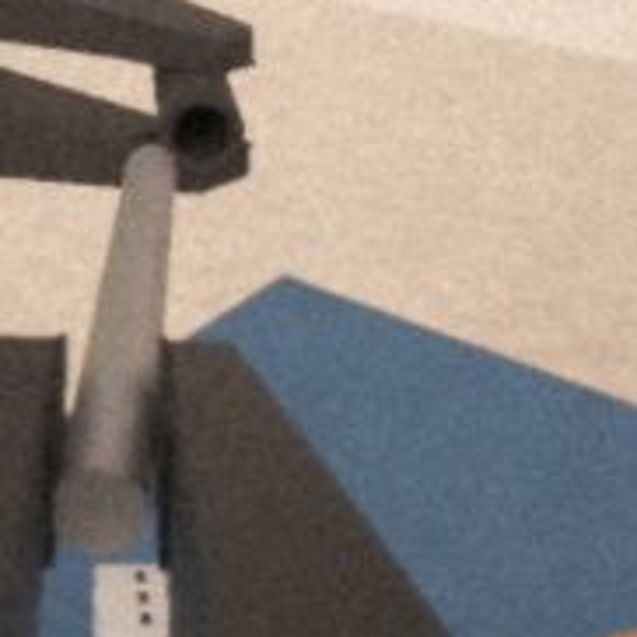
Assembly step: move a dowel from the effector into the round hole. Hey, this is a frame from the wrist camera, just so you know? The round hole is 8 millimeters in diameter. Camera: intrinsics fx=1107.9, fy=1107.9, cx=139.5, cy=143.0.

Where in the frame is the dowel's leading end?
(151, 169)
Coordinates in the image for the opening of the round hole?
(202, 135)
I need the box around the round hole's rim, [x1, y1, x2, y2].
[173, 107, 231, 163]
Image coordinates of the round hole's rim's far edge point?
(205, 163)
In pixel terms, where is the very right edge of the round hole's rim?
(231, 131)
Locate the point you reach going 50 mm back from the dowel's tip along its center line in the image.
(125, 338)
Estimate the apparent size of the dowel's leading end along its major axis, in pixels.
51 px
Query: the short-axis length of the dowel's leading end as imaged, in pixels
48 px
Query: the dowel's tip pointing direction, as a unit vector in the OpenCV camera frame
[0.06, -0.29, 0.96]
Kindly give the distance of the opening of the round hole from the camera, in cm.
15.2 cm
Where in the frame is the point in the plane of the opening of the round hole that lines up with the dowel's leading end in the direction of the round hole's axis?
(151, 163)
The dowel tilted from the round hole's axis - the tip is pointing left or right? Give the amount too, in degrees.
right, 4°
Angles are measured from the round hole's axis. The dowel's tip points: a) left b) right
b
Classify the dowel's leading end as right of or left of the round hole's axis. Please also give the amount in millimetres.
left, 7.5 mm
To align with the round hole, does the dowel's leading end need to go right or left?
right
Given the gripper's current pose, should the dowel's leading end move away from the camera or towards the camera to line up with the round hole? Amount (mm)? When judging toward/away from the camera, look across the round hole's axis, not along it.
towards, 3.0 mm
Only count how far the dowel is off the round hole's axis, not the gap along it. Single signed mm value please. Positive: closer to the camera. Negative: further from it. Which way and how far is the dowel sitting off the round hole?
-3.0
